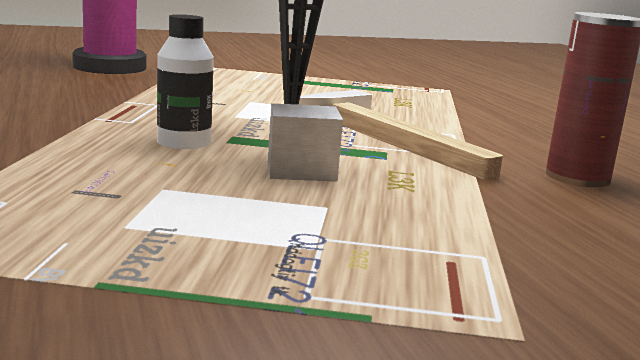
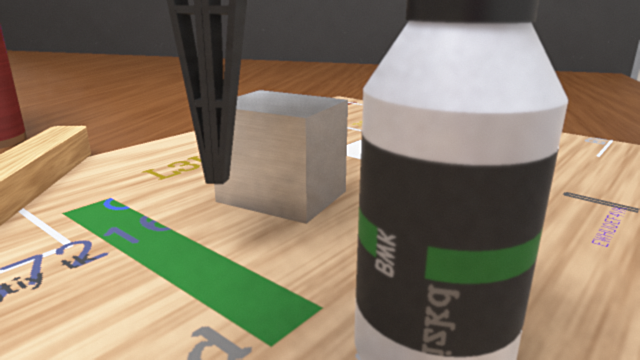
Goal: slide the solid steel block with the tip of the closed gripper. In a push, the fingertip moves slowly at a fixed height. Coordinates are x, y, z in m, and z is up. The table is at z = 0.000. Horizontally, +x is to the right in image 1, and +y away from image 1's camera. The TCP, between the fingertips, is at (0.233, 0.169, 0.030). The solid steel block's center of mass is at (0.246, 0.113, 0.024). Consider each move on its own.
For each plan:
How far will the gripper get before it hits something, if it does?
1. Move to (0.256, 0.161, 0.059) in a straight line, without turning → All the way
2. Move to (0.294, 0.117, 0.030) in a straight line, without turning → About 0.040 m
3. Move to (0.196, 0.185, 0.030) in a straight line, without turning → All the way
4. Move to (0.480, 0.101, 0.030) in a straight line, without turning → All the way
